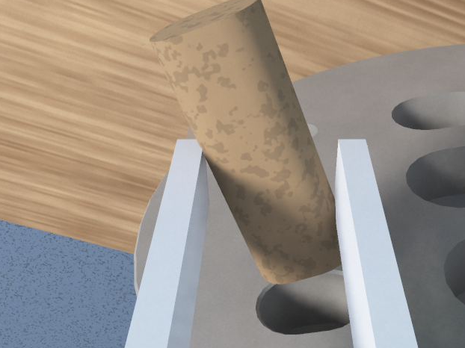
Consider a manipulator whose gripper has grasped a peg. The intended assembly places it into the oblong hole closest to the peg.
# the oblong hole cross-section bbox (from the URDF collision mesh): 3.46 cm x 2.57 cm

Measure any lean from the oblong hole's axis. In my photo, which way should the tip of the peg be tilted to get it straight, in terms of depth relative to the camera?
Away from the camera

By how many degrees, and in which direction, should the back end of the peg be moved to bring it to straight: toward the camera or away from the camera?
4°, toward the camera

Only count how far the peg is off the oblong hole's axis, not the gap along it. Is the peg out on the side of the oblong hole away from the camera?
Yes

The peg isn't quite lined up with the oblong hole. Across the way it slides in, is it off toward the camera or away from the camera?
away

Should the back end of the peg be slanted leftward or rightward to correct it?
It should be slanted rightward.

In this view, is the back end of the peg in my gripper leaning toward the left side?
Yes

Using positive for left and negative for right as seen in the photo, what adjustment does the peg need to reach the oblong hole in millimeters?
+1 mm
